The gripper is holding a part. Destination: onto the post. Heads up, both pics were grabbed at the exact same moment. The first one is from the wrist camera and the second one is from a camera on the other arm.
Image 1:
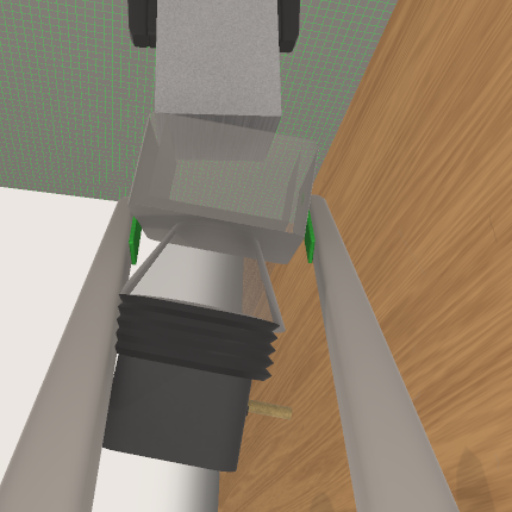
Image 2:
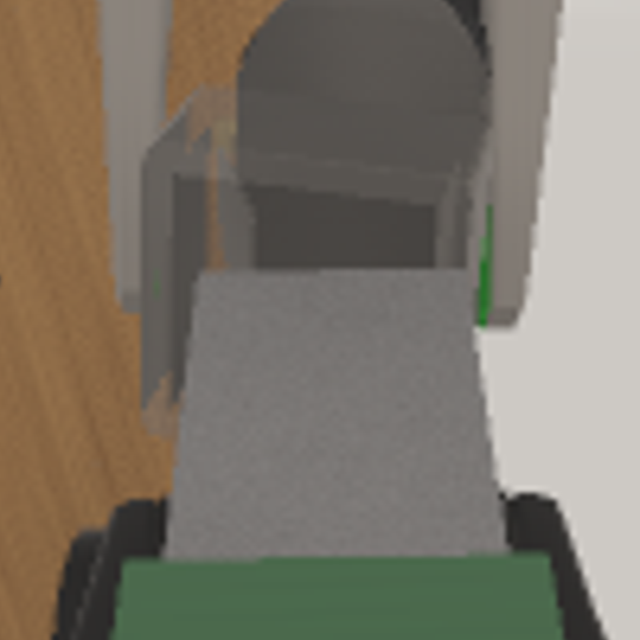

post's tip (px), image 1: [215, 139]
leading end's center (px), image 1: [233, 154]
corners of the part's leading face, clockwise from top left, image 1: [147, 108], [321, 140], [299, 190], [165, 165]
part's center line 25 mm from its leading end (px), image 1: [209, 273]
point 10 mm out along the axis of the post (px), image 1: [215, 183]
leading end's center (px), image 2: [297, 315]
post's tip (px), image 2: [333, 388]
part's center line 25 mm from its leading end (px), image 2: [344, 223]
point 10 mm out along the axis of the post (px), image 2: [332, 342]
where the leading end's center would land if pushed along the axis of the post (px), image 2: [297, 340]
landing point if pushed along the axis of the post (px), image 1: [232, 130]
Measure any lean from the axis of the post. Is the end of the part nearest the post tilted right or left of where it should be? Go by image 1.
right
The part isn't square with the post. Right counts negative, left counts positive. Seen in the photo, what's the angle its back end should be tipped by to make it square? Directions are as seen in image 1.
-11°
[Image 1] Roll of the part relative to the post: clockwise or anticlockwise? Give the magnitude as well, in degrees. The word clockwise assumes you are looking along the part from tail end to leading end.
4° anticlockwise
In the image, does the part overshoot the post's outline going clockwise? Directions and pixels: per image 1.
No.
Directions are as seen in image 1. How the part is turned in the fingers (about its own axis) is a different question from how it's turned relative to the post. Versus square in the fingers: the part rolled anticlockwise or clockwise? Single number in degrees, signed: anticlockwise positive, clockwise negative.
0
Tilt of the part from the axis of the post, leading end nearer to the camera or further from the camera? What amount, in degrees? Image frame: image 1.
2° nearer
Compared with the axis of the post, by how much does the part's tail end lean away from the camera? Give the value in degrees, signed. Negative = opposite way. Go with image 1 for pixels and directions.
2
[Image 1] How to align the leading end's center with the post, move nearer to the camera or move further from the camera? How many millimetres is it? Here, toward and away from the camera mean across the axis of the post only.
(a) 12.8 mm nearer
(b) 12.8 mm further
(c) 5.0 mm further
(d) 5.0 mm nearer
c
